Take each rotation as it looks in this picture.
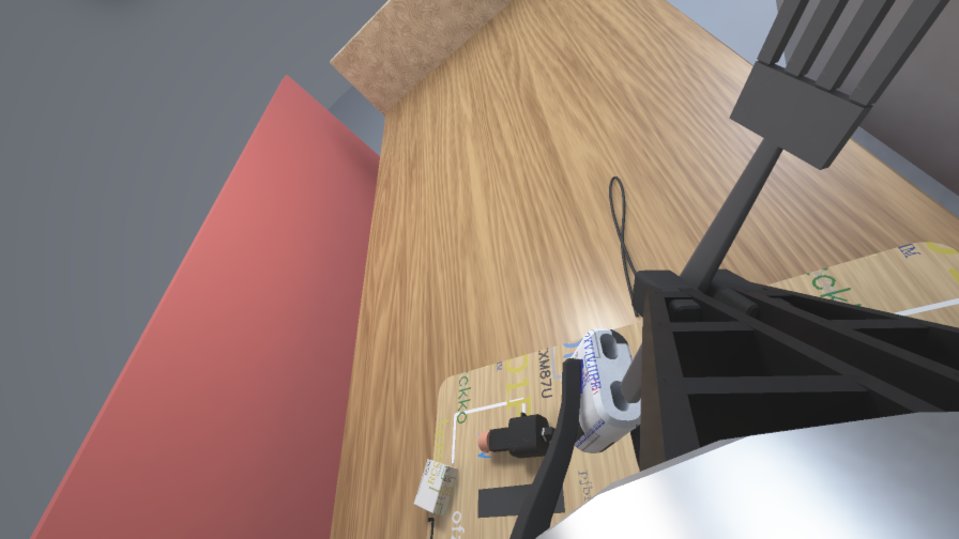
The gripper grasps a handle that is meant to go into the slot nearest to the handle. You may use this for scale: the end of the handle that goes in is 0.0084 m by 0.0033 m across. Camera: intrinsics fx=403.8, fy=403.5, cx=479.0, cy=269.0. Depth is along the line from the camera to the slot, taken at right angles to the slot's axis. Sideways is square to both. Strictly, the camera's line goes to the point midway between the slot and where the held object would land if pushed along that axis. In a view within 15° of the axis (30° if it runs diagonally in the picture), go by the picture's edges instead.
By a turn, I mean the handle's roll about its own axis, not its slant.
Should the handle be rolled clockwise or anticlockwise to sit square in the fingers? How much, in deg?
21.7 degrees clockwise

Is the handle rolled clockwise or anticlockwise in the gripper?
anticlockwise
